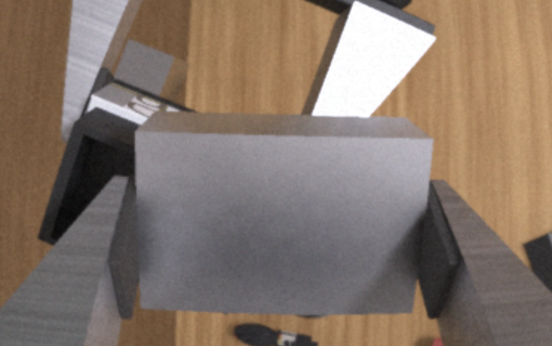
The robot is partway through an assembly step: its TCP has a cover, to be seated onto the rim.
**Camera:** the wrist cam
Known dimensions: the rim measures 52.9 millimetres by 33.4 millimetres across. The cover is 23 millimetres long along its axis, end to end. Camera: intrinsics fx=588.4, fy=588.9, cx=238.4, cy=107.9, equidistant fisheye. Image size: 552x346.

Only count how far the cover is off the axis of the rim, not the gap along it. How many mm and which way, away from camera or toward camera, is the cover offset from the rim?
13.9 mm toward the camera.
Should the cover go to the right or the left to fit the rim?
It should go to the left.
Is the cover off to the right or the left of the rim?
It's off to the right.
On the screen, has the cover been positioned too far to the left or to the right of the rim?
It has been positioned too far to the right.
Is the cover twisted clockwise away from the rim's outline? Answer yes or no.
No
